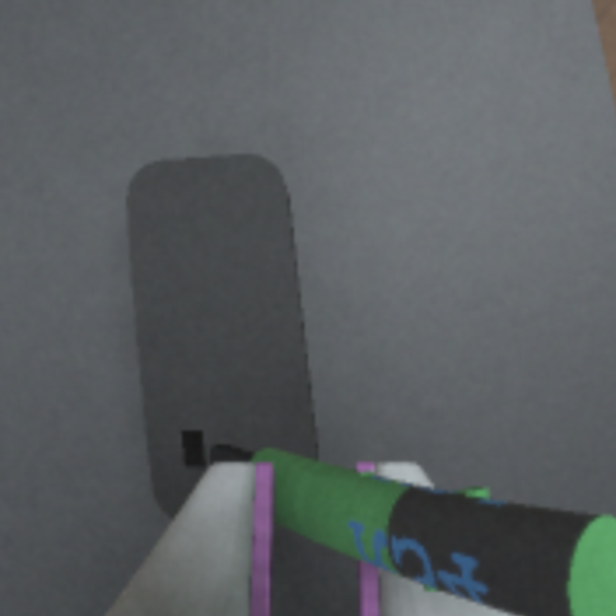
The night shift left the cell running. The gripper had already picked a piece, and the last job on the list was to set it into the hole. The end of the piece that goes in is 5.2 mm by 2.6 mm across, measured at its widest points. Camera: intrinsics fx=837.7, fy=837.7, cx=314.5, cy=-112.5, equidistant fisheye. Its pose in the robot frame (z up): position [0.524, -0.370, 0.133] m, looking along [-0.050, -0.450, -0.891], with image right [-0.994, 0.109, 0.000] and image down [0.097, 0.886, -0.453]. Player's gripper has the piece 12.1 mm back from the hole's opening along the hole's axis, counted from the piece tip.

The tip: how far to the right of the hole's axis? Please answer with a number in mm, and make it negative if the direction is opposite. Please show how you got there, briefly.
Tip at (220, 463), hole at (193, 448)
Gap along the axis ≈ 12.1 mm
Pushed straight in, it lands at (229, 446)
Its miss has a component of 35.9 px to the right
Scale that way ≈ 7.12 px/mm
Offset = 35.9 / 7.12 = 5.0 mm
Final answer: 5.0
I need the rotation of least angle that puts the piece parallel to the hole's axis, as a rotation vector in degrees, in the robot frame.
[-1, 26, 0]
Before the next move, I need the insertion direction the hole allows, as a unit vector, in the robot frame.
[0.00, 0.00, -1.00]
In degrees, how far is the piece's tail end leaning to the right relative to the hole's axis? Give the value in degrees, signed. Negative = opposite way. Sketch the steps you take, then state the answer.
Tip at (220, 463)
50 mm back along its center line: (449, 542)
If it were straight, that would be at (144, 597)
The difference has a component of 306.6 px to the right
At about 13.92 px/mm, that's 306.6 / 13.92 = 22.0 mm
Its tail end leans asin(22.0 / 50) = 26° that way, so its tip points to the left
Final answer: 26
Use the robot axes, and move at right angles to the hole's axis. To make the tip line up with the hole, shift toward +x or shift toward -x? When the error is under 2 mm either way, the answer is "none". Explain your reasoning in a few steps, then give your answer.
Move to the right ≈ -5.0 mm, along [-0.99, 0.11, 0.00]
Move toward the bottom of the picture ≈ 0.6 mm, along [0.11, 0.99, 0.00]
x: -5.0 × -0.99 + 0.6 × 0.11 = 5.0 mm
Final answer: +x
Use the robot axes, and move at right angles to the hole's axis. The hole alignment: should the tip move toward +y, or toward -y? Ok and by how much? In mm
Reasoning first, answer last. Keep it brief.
Move to the right ≈ -5.0 mm, along [-0.99, 0.11, 0.00]
Move toward the bottom of the picture ≈ 0.6 mm, along [0.11, 0.99, 0.00]
y: -5.0 × 0.11 + 0.6 × 0.99 = 0.0 mm
Final answer: 0.0 mm
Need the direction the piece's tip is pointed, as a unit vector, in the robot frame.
[0.44, 0.01, -0.90]
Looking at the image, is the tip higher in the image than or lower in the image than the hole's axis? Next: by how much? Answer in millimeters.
Higher, 0.6 mm
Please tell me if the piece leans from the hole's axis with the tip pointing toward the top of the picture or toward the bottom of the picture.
Down
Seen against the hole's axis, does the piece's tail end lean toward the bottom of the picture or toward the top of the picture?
Up
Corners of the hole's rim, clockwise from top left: (180, 430), (202, 429), (206, 466), (185, 467)
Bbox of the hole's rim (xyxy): [180, 429, 206, 467]
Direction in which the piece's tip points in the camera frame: [-0.44, 0.46, 0.77]
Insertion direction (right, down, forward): [0.00, 0.45, 0.89]
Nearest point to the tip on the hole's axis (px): (180, 465)
